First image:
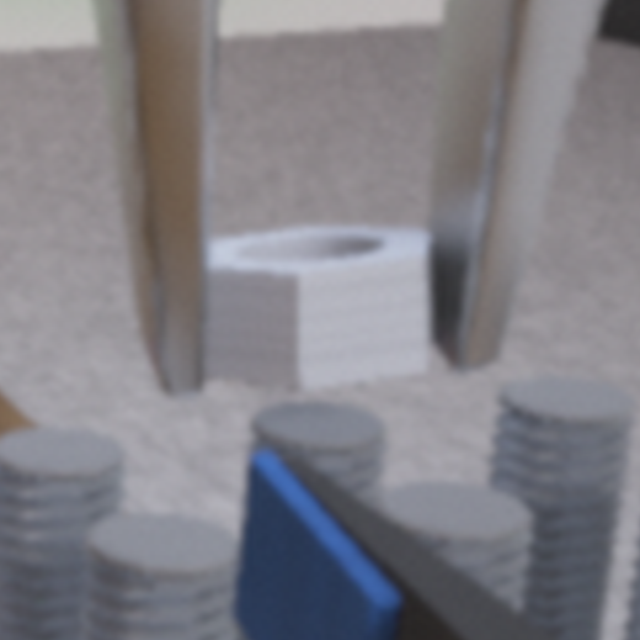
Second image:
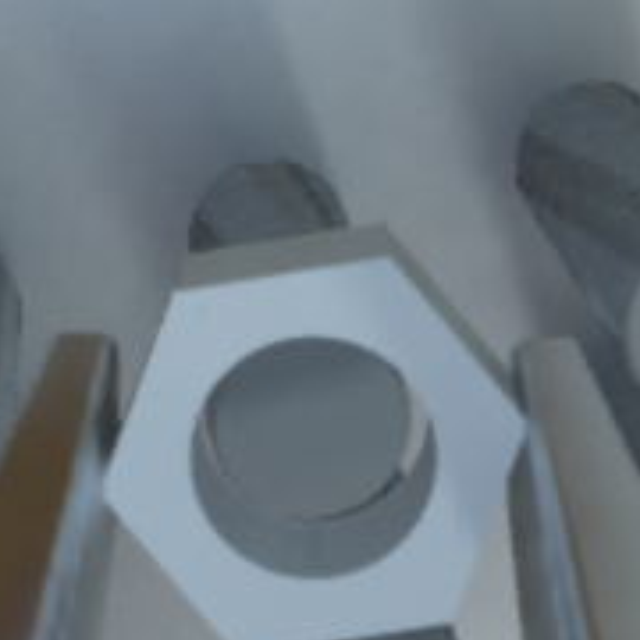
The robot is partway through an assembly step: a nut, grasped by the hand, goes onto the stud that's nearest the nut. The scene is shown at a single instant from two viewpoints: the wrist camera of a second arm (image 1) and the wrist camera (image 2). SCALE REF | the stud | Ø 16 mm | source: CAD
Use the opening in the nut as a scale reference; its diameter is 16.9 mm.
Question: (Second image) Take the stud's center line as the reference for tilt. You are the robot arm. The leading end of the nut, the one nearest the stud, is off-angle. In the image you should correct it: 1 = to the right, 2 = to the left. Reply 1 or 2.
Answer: 2
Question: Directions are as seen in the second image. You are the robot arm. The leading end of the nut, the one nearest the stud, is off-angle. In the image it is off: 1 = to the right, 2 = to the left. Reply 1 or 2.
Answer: 1
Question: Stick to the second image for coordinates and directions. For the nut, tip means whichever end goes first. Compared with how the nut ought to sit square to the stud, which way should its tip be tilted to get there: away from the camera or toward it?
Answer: Toward it
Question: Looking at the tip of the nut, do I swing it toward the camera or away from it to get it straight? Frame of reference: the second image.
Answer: Toward
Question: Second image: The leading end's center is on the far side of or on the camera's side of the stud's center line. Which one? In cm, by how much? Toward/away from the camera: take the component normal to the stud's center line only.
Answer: camera's side, 0.35 cm
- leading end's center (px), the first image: (312, 361)
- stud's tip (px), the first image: (319, 420)
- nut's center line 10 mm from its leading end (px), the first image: (310, 278)
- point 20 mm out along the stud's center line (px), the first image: (334, 255)
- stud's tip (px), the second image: (310, 424)
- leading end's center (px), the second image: (313, 407)
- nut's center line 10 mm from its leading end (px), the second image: (313, 444)
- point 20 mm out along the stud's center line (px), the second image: (333, 526)
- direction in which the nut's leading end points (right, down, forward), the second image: [0.02, -0.08, 1.00]
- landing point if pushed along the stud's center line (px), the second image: (307, 380)
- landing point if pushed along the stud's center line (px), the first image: (308, 411)
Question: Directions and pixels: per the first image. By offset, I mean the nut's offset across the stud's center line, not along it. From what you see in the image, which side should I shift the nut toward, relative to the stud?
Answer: The right
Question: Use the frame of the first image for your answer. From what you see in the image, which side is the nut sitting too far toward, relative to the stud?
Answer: The left
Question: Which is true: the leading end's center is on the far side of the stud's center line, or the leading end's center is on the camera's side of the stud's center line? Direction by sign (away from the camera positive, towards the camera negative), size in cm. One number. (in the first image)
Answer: 0.33
